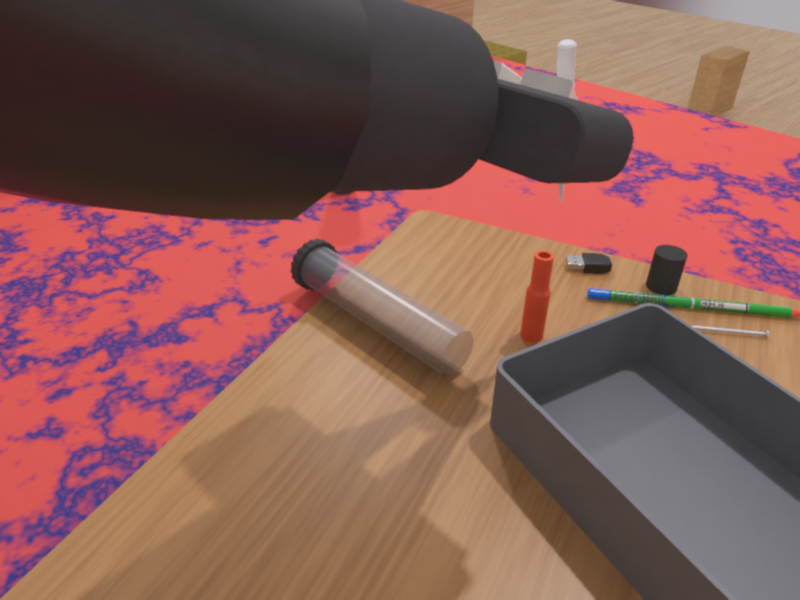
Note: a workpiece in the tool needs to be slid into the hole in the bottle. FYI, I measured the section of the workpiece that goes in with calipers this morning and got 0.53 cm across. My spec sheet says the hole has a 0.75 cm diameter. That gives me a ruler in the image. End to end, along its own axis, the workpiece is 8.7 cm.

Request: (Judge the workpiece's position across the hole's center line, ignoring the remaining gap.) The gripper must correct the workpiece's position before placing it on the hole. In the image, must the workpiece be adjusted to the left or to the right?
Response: To the left
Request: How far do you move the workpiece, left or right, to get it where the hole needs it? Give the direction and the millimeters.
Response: 4.1 mm left
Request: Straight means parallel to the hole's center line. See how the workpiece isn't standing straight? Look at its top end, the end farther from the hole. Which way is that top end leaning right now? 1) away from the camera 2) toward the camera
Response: 2
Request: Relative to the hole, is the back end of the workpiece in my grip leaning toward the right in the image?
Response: No
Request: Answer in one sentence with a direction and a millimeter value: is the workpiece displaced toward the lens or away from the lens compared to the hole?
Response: It is displaced 7.1 mm toward the lens.
